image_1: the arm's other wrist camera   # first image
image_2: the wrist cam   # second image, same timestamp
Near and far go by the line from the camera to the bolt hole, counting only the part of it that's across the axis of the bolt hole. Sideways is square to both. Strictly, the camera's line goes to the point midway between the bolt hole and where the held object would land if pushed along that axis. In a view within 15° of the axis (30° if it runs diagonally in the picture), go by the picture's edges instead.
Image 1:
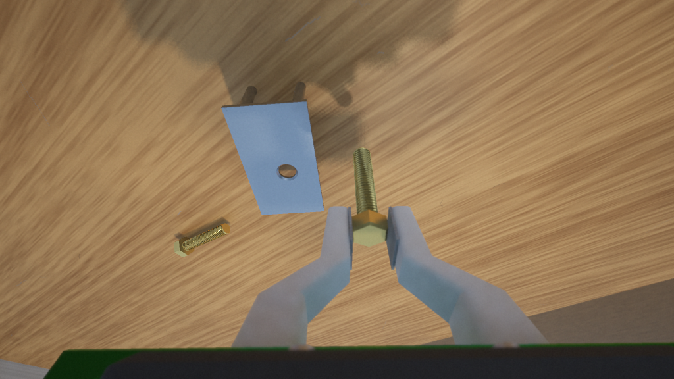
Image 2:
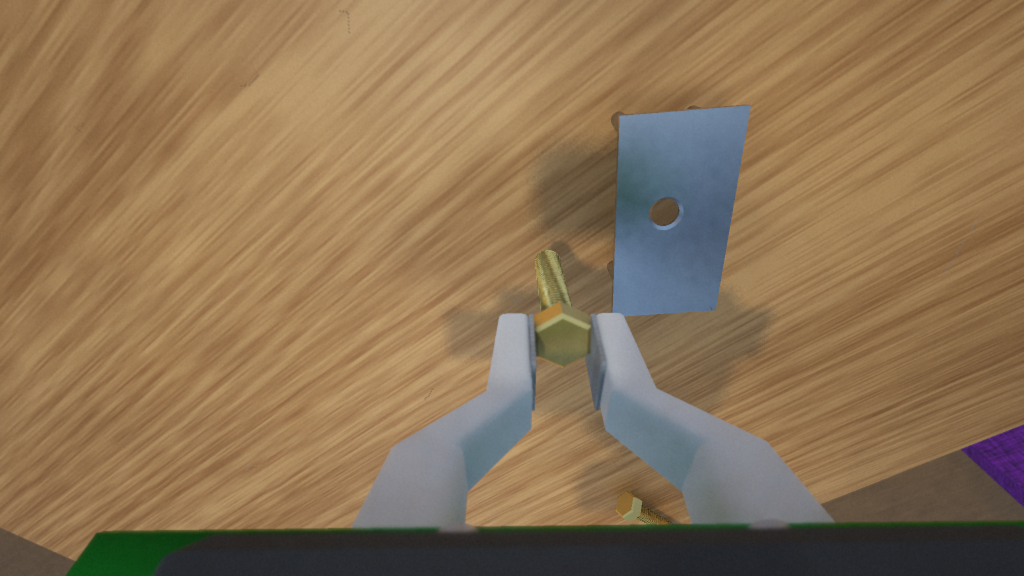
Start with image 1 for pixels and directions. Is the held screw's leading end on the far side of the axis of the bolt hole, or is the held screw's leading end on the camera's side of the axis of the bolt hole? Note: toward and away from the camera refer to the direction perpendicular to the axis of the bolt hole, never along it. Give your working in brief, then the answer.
Image 1: tip at (361, 154), bolt hole at (287, 172)
Image 2: tip at (547, 261), bolt hole at (665, 213)
Let g be the gap along the axis, d the offset away from image 1's camera, and s the offset to the right in image 1
s ≈ 34.4 mm
In image 1 it looks -14.5 mm out along the axis: 0.65 g + 0.75 d - 0.14 s = -14.5
In image 2 it looks -12.0 mm out along the axis: 0.45 g - 0.58 d - 0.68 s = -12.0
Solving: g = 4.1 mm, d = -16.5 mm
Answer: Camera's side
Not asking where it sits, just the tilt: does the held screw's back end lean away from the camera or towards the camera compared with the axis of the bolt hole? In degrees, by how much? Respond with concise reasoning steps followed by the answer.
Tip at (361, 154)
30 mm back along its center line: (366, 203)
If it were straight, that would be at (367, 201)
The difference has a component of 2.3 px away from the camera
At about 1.9 px/mm, that's 2.3 / 1.9 = 1.2 mm
Its back end leans asin(1.2 / 30) = 2° that way, so its tip points towards the camera
Answer: Away, 2°
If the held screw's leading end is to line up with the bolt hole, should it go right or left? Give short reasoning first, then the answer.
Tip at (361, 154), bolt hole at (287, 172)
Gap along the axis ≈ 3.9 mm
Pushed straight in, it lands at (361, 149)
Its miss has a component of 72.8 px right
Scale that way ≈ 2.11 px/mm
Offset = 72.8 / 2.11 = 34.5 mm
Answer: Left
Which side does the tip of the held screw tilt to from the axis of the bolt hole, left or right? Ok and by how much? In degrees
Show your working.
Tip at (361, 154)
30 mm back along its center line: (366, 203)
If it were straight, that would be at (367, 201)
The difference has a component of 0.2 px left
At about 2.63 px/mm, that's 0.2 / 2.63 = 0.1 mm
Its back end leans asin(0.1 / 30) = 0° that way
Answer: 0°
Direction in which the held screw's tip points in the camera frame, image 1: [-0.01, -0.72, 0.70]
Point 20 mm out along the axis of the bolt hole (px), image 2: (688, 239)
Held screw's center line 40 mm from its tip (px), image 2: (560, 330)
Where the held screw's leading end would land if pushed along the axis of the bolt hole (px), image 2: (546, 255)
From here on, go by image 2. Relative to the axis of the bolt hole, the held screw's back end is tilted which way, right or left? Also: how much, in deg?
Right, 1°
